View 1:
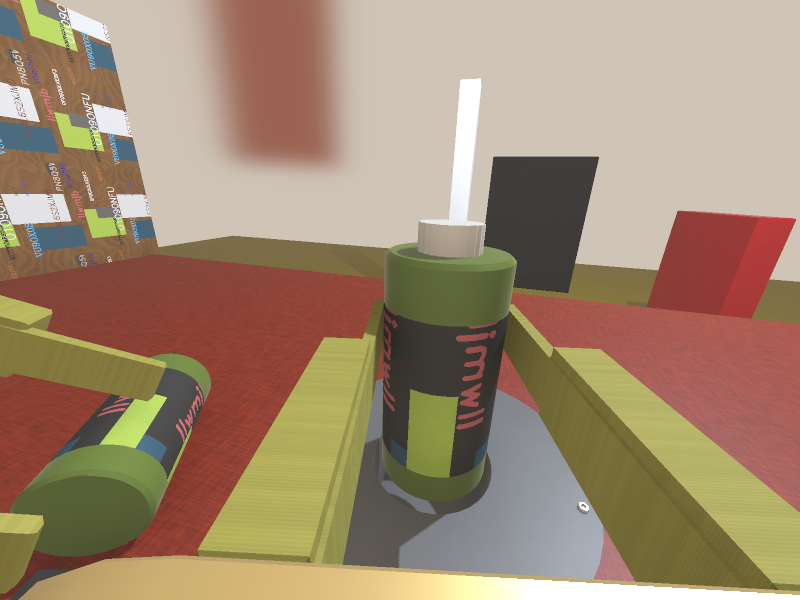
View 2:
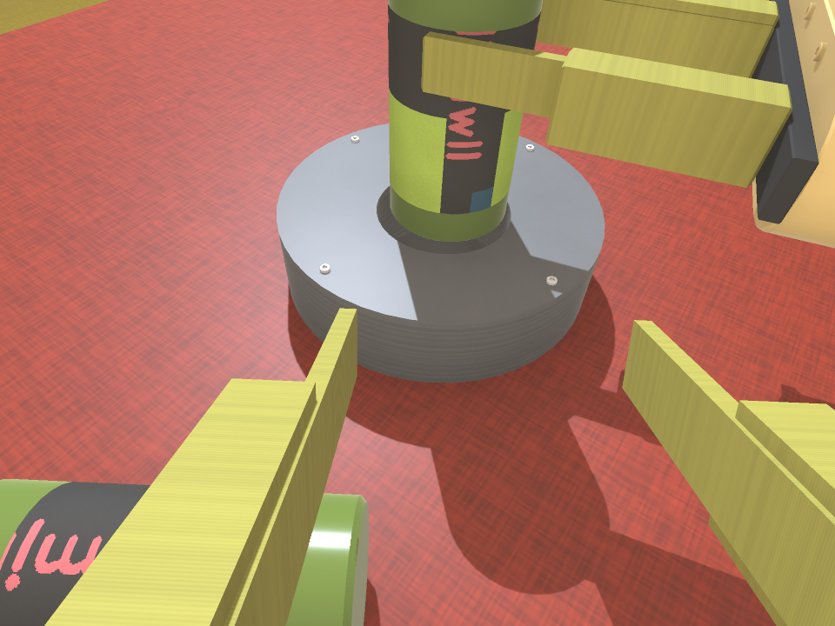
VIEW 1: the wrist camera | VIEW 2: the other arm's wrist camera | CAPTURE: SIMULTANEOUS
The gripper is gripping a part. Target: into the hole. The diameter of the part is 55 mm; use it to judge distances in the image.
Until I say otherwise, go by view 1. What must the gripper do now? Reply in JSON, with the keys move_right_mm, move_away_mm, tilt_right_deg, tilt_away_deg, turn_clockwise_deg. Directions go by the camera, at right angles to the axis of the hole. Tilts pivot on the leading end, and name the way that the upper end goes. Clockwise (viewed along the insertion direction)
{"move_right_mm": -0.2, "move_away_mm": 1.8, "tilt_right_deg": 0, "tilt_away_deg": 0, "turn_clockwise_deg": 0}
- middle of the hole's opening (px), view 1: [431, 456]
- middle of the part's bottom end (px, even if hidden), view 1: [431, 456]
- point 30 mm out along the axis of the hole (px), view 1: [435, 412]
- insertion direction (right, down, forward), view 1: [-0.03, 0.94, 0.33]
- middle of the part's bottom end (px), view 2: [447, 207]
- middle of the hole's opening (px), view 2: [443, 209]
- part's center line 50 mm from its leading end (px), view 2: [455, 108]
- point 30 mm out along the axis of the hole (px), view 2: [448, 154]
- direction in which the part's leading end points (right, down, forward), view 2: [-0.02, 0.68, 0.74]
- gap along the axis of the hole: 2 mm
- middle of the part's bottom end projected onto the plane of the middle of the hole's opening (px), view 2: [447, 210]
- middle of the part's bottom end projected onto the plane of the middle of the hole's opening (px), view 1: [431, 459]
